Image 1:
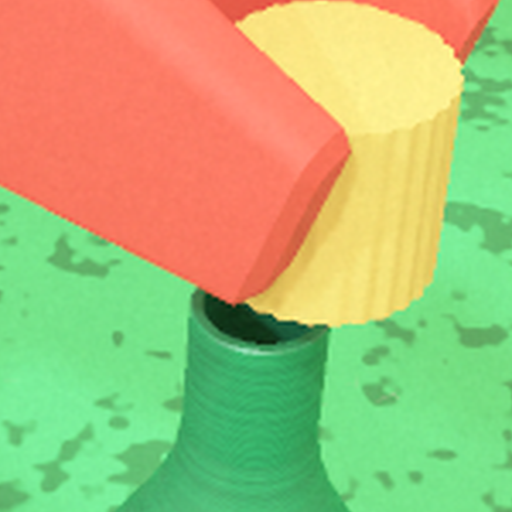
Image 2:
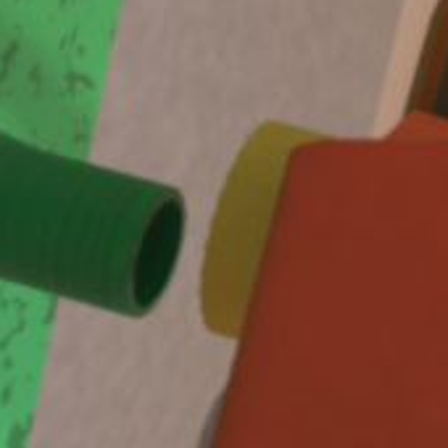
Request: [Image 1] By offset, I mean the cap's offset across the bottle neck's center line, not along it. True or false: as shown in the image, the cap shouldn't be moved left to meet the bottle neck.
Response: False

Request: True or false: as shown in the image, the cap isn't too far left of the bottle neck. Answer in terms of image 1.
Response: True
